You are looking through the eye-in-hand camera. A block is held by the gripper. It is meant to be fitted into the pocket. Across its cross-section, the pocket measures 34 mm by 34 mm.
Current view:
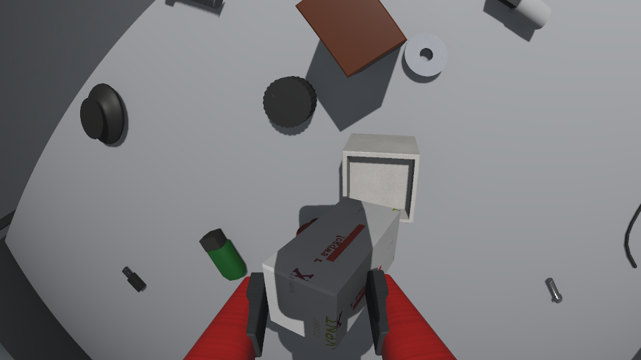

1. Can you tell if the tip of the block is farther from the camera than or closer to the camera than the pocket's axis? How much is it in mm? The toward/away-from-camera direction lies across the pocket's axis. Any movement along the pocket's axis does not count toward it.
Farther, 16.2 mm

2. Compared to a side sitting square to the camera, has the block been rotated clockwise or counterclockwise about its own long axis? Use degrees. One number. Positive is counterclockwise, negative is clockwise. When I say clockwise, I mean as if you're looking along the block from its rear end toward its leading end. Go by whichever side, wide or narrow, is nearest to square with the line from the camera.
+30

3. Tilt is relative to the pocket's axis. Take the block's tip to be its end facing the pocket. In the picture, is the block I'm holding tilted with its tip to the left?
No

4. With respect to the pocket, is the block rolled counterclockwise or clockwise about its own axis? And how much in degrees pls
Clockwise, 1°

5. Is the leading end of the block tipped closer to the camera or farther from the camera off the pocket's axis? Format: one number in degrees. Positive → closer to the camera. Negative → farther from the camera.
-1

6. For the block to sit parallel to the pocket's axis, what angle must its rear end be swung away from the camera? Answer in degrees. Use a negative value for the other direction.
+1

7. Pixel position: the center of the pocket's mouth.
(379, 188)

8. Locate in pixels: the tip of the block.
(370, 228)

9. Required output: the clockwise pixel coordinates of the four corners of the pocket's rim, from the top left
(346, 155), (415, 159), (409, 219), (346, 215)

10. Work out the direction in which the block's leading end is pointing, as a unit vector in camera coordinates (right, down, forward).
[0.51, -0.32, 0.80]

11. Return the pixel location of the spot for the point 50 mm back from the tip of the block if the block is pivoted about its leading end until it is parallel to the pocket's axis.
(359, 299)
